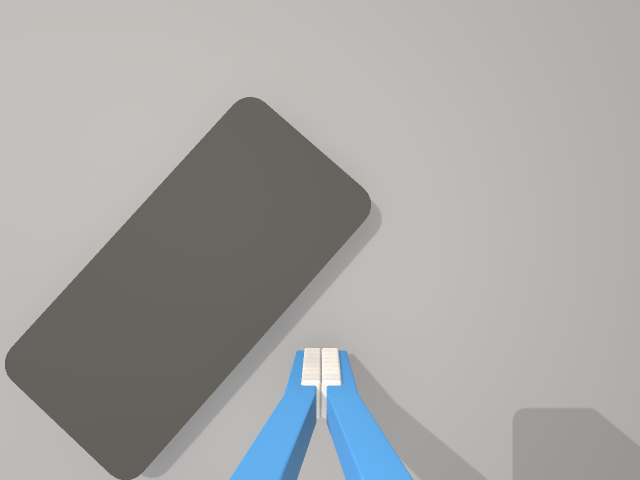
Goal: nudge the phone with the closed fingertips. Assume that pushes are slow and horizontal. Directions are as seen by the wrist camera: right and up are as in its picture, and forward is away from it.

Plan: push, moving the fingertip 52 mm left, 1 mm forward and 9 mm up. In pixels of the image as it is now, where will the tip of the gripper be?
(195, 341)

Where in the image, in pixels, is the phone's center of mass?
(194, 282)

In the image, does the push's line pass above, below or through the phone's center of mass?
Below it

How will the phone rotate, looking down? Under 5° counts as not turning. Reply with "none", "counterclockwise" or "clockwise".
clockwise

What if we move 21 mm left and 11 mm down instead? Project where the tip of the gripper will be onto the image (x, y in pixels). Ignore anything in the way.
(270, 390)

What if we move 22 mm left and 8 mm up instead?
(267, 344)

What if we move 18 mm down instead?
(321, 408)

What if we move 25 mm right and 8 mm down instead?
(382, 383)
